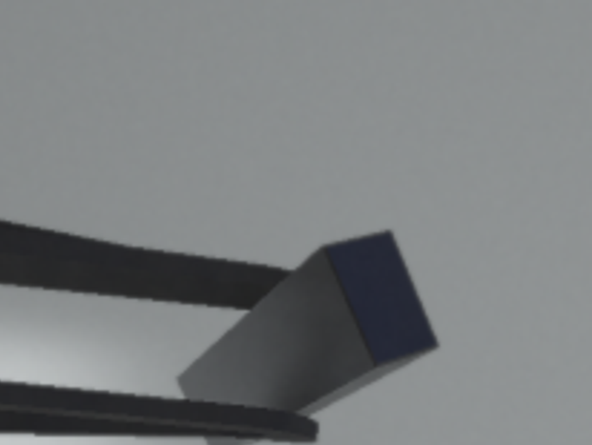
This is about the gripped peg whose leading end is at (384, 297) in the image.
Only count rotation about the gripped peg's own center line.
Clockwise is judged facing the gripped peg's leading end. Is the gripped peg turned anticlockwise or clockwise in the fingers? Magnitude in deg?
28 deg anticlockwise
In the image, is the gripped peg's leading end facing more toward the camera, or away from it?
toward
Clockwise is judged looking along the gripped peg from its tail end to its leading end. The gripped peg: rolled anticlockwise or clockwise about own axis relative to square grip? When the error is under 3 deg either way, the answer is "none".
clockwise
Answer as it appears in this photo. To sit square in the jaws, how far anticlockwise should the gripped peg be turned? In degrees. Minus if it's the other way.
-28
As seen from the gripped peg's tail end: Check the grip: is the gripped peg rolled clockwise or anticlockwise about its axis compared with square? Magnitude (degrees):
28 deg clockwise
